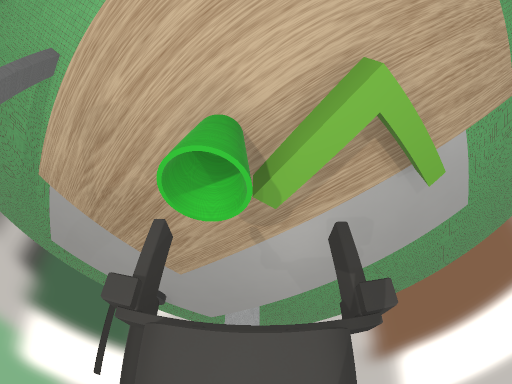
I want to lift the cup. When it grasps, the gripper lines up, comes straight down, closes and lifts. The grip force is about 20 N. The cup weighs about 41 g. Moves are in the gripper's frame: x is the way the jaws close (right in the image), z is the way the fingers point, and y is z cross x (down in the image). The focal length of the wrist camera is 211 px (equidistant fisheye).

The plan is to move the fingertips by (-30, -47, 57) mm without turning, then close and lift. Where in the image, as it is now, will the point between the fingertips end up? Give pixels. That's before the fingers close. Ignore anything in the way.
(207, 117)

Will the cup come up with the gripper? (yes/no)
no
